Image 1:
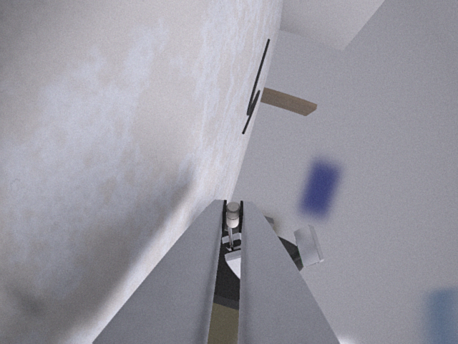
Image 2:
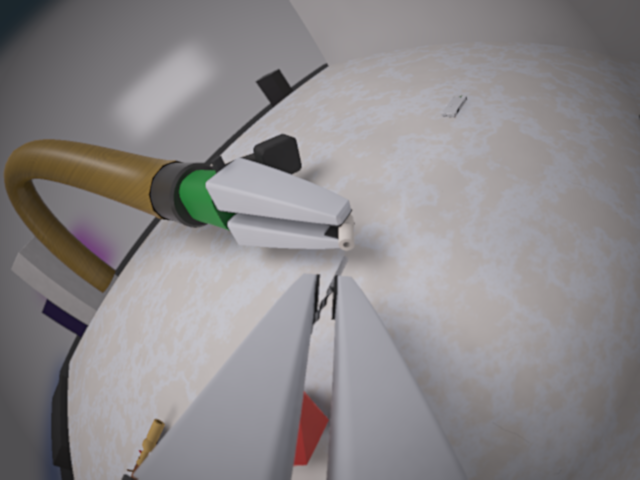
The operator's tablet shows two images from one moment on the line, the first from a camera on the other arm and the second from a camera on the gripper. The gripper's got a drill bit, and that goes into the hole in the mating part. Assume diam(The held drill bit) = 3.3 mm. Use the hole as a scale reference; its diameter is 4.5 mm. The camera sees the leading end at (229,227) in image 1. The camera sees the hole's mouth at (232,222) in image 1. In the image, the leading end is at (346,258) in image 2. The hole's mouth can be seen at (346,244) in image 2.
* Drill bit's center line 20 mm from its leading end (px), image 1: (231,242)
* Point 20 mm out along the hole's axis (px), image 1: (232,232)
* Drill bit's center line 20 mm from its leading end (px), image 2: (332,285)
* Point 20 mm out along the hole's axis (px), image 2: (346,272)
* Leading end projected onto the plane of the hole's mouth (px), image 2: (346,247)
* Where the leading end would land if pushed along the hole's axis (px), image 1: (229,222)
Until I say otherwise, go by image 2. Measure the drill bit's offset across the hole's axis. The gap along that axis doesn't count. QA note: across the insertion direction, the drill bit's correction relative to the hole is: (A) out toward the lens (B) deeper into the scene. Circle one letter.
A
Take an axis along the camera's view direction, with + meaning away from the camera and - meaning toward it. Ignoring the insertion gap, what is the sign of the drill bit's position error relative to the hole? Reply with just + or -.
+
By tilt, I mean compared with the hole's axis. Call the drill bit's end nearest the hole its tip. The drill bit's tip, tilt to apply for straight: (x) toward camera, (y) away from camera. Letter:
x
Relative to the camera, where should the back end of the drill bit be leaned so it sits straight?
Away from the camera
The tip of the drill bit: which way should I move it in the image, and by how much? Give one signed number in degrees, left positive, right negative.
18.8°
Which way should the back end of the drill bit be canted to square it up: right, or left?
It should be canted right.
